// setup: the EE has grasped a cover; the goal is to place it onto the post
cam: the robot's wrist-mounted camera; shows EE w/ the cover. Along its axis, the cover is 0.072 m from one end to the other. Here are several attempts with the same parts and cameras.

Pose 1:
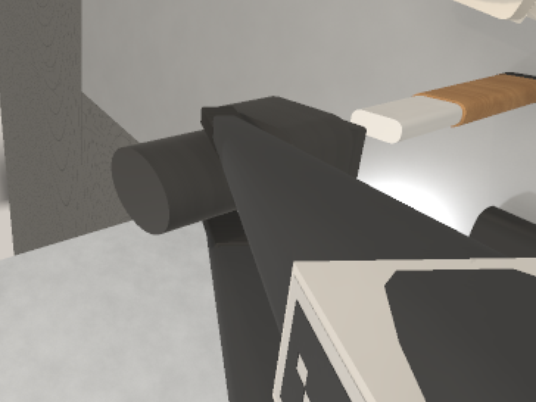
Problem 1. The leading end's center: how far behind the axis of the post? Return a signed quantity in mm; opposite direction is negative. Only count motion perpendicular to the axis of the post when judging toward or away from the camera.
0.0
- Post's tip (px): (374, 126)

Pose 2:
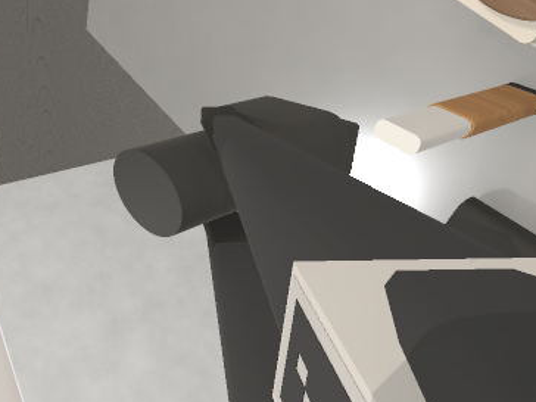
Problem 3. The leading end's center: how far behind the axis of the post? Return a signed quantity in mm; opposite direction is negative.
-9.0
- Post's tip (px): (396, 136)

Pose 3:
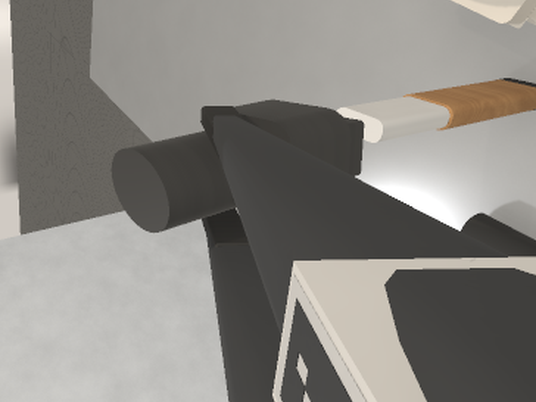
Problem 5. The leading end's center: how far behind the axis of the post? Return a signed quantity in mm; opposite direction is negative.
-2.4
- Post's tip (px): (357, 124)

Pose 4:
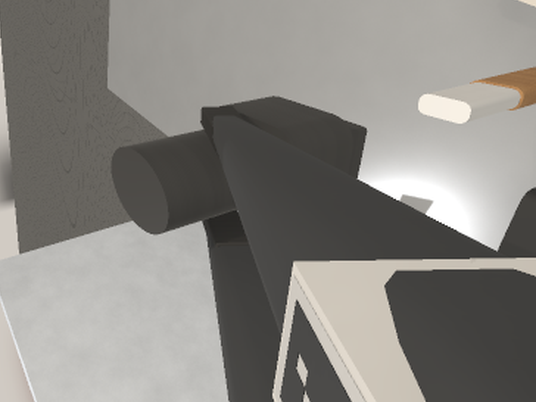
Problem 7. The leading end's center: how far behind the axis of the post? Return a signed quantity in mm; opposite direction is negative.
0.1
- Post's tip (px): (443, 108)
